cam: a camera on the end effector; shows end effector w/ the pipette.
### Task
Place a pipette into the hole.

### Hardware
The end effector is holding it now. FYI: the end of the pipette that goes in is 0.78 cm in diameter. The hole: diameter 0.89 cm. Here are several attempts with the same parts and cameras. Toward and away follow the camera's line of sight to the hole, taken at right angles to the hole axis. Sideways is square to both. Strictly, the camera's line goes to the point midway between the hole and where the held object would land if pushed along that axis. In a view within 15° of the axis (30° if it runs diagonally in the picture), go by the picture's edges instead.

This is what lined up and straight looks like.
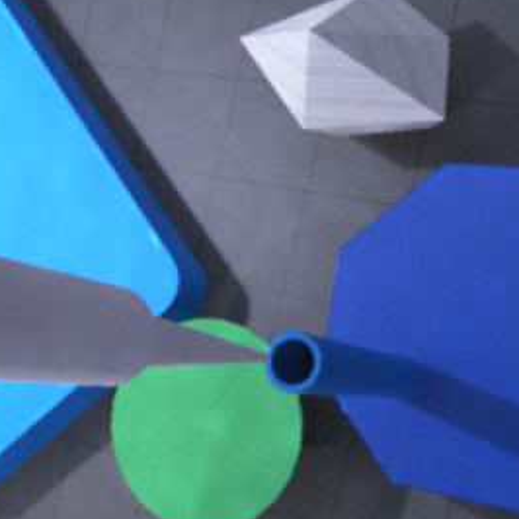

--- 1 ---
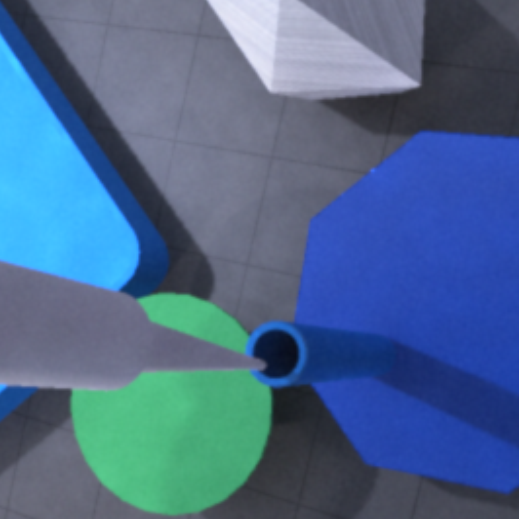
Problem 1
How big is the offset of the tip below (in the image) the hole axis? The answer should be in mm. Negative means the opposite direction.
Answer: 2.0
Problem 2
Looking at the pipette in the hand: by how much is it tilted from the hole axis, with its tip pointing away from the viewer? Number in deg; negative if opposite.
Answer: -3
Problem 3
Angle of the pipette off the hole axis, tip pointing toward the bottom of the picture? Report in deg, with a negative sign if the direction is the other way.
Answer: 4
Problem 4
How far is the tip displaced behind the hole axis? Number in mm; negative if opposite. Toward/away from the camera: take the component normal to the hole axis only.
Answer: 1.7
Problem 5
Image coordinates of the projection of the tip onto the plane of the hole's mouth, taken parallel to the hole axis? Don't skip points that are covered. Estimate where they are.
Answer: (266, 364)
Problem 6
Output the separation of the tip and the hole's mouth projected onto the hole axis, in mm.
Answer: 2.6 mm

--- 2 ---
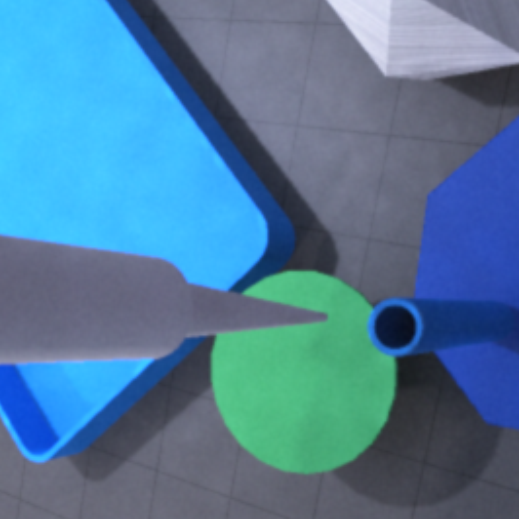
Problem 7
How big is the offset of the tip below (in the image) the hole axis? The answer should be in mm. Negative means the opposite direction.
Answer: -2.3
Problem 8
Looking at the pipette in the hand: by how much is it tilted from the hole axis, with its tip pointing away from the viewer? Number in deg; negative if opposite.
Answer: -1
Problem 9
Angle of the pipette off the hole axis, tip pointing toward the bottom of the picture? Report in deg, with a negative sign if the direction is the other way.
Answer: 2
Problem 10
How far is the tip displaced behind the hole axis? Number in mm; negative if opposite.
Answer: 2.3
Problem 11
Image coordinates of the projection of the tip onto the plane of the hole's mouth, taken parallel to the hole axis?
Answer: (383, 315)
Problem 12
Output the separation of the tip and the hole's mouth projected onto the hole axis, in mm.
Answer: 29.6 mm

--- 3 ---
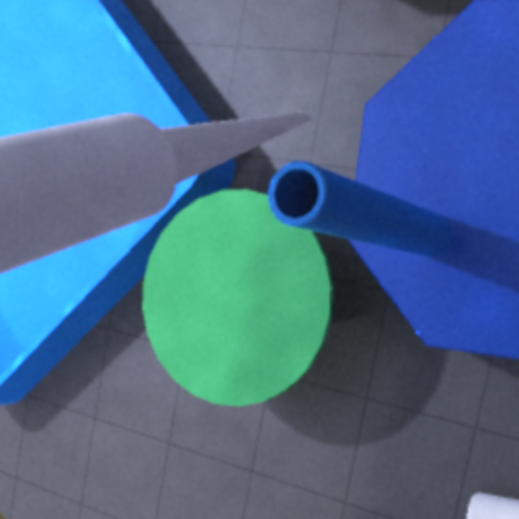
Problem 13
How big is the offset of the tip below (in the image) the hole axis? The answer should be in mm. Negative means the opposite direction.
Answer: -12.5
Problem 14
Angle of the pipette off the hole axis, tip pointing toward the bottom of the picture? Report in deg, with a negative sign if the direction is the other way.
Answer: -17
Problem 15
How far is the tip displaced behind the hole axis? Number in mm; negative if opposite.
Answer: -2.2
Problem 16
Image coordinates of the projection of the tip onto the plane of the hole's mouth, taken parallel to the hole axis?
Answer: (333, 130)
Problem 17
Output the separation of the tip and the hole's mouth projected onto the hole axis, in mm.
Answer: 11.1 mm

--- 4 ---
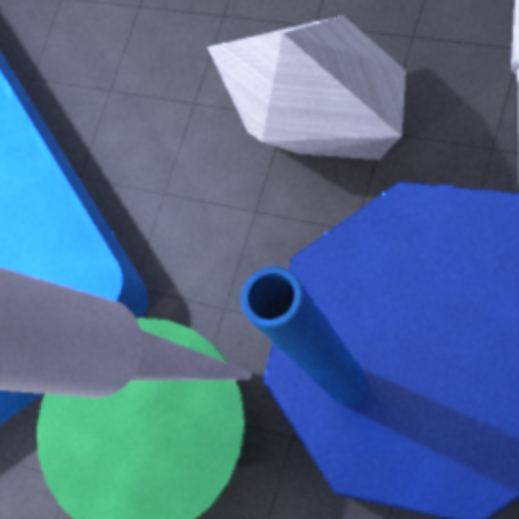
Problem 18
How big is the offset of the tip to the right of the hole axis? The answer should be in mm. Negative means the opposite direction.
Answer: -3.5
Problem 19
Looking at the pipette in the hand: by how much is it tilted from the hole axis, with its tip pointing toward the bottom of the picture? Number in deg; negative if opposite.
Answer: -7
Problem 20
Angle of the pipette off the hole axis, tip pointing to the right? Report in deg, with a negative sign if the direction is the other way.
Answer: 6
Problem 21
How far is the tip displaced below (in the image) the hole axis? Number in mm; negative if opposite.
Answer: 15.3
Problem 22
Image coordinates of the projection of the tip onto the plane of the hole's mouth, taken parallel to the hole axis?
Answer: (252, 379)
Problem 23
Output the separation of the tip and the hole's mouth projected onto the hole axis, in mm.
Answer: 3.7 mm

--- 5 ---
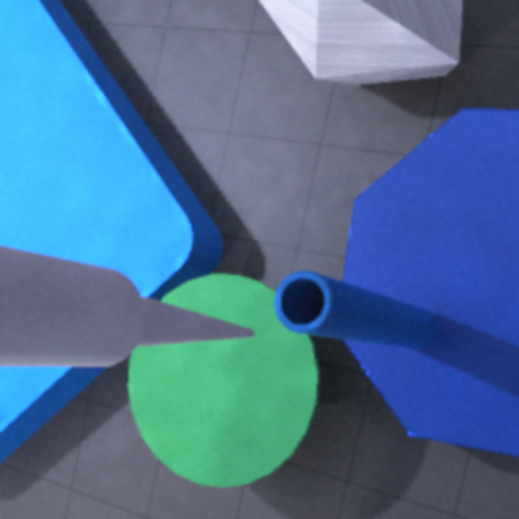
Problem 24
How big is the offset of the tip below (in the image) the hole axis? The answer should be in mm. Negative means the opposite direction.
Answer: 7.2
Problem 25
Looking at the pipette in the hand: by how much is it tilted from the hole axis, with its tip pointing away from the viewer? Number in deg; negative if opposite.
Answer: 4
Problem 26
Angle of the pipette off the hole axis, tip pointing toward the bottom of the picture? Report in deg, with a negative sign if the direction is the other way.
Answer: 0
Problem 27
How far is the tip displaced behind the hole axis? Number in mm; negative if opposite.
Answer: 3.7
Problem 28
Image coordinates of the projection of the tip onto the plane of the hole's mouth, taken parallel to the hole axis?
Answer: (277, 336)
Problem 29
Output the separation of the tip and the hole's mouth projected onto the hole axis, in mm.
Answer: 11.8 mm

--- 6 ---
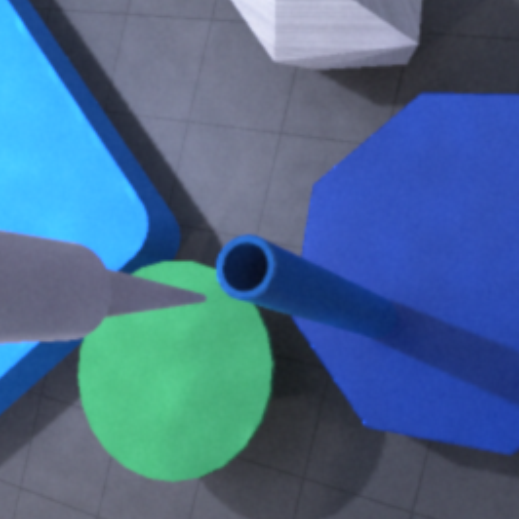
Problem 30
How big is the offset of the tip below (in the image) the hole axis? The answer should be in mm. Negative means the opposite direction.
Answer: 7.6
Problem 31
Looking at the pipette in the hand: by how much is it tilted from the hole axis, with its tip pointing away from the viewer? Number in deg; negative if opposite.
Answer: 9
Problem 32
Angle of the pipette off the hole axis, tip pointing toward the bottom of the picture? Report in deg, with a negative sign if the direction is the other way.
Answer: -4
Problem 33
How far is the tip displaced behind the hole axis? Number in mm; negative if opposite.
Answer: 5.8
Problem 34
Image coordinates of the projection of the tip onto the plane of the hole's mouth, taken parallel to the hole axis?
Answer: (204, 298)
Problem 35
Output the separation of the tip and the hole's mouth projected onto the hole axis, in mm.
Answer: 1.0 mm

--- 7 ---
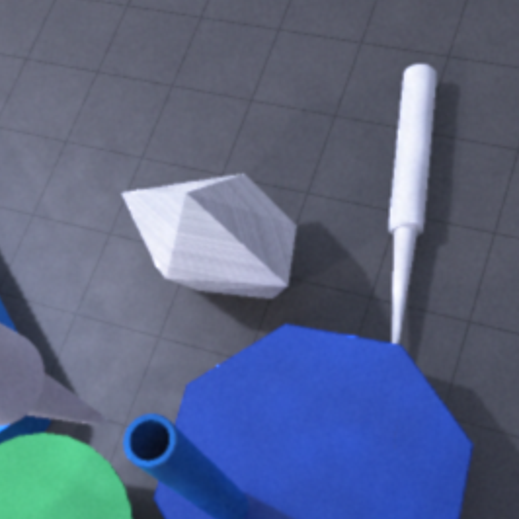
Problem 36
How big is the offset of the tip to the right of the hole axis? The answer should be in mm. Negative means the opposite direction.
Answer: -1.1
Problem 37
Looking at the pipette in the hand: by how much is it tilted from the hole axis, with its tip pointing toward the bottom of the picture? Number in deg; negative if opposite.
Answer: -8
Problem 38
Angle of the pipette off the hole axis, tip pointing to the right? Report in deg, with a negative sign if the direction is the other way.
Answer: -4
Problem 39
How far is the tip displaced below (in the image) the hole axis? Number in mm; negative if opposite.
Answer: 2.4
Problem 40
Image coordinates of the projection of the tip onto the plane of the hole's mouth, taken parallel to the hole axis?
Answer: (144, 451)
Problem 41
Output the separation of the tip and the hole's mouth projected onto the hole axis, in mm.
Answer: 24.5 mm
